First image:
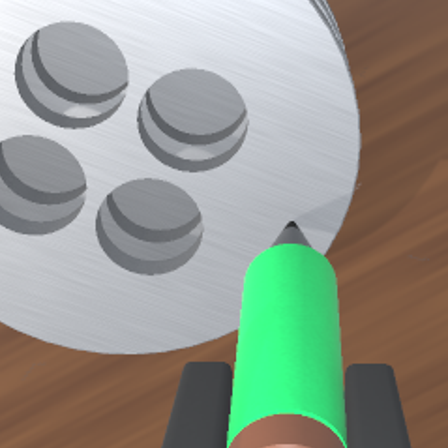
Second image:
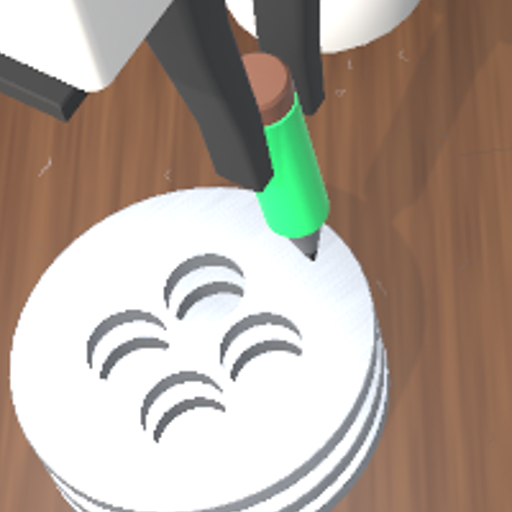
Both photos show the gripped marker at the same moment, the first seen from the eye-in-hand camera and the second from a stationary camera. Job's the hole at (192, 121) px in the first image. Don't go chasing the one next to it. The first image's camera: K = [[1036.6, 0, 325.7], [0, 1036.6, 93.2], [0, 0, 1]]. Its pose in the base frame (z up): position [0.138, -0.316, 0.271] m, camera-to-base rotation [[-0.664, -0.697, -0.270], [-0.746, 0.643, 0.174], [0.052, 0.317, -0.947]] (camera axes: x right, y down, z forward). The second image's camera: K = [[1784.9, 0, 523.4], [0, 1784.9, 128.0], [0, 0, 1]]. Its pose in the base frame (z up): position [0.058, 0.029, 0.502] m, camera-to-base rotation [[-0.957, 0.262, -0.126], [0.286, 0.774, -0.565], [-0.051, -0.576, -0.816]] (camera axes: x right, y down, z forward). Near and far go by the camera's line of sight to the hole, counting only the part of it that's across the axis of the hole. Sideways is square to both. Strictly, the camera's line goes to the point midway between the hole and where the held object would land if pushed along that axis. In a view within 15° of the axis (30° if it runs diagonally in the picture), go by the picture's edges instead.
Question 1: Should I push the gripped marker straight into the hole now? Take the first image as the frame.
Not yet. Move the gripped marker 23 mm to the left and 23 mm nearer to the camera. Then slide it straight in.
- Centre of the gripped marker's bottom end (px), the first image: (291, 224)
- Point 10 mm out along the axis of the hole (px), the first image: (189, 137)
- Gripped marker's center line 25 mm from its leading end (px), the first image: (290, 279)
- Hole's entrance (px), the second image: (204, 288)
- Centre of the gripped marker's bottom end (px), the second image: (312, 258)
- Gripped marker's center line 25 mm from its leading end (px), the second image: (298, 213)
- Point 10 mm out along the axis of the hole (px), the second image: (197, 271)
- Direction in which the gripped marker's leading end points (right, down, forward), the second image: [0.07, 0.55, 0.83]
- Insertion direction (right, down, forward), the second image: [0.05, 0.58, 0.82]
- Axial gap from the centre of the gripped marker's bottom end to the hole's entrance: 1 mm
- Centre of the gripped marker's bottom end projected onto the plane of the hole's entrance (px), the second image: (313, 260)
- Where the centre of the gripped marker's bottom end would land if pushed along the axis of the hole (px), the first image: (291, 222)
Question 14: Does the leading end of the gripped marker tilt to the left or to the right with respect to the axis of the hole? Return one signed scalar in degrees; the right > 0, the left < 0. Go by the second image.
1.3
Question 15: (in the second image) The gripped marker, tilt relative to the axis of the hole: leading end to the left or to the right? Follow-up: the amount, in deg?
1.3° right
